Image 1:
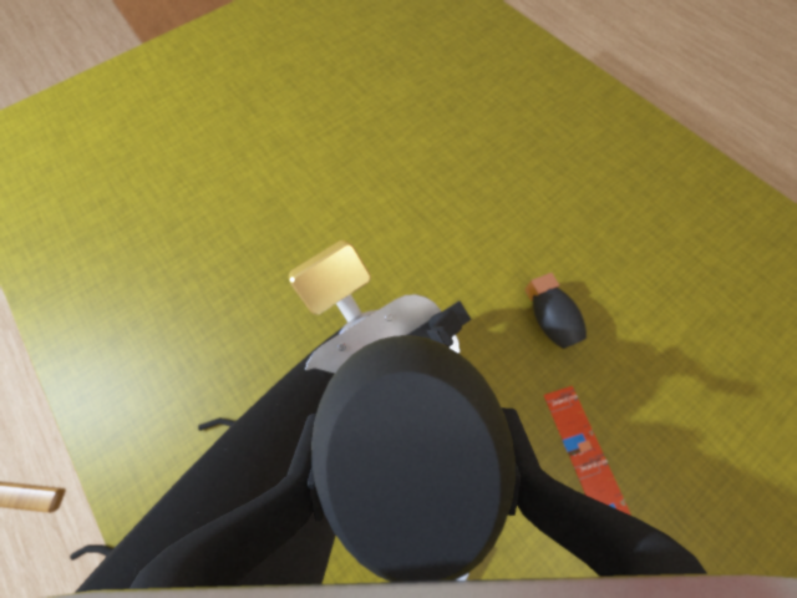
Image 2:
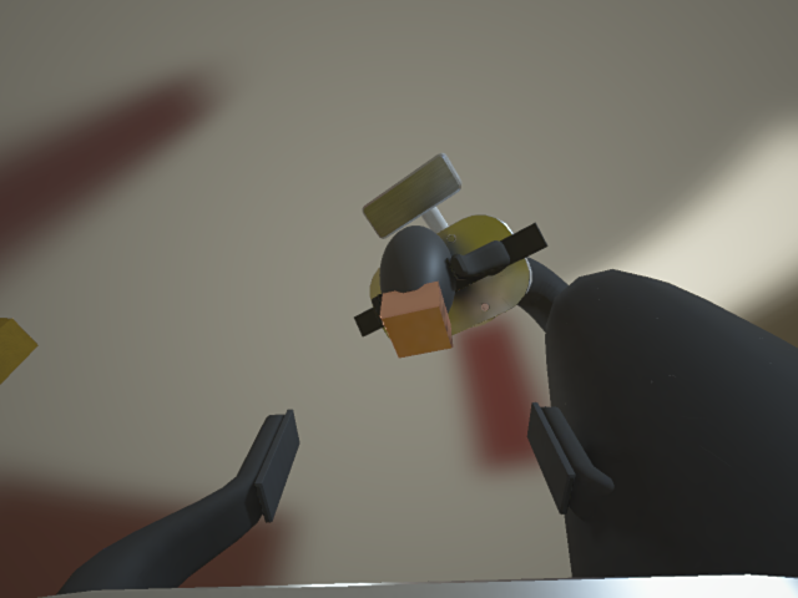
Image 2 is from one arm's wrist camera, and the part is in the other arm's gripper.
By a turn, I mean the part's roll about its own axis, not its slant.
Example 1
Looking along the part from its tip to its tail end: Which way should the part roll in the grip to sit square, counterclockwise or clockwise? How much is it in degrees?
16.7 degrees counterclockwise
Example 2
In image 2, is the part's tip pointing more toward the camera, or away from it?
Toward
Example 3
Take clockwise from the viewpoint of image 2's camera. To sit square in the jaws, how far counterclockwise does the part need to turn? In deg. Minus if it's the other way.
16.7
